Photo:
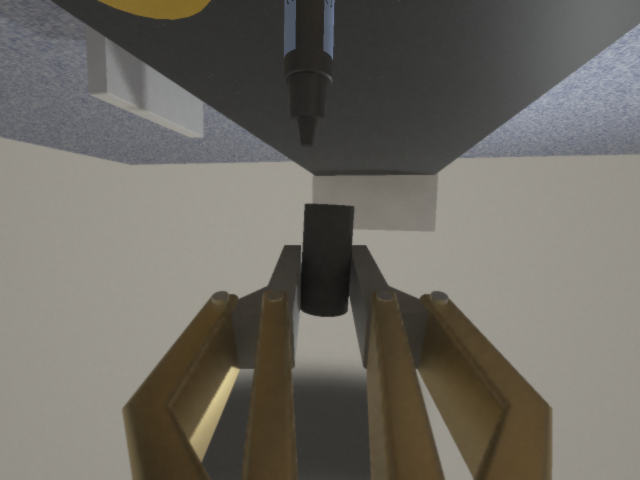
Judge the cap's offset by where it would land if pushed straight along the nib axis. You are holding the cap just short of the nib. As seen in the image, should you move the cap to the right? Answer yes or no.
No
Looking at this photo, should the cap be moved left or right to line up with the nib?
It should be moved left.
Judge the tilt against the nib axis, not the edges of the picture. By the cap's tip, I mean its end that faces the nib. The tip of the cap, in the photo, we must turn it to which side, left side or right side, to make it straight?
left
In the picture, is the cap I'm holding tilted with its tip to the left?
No
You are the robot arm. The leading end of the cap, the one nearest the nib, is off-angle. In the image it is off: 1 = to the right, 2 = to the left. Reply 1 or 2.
1
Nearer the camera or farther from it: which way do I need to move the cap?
Farther from it.
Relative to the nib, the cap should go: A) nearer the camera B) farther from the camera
B
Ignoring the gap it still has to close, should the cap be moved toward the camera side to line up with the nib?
No
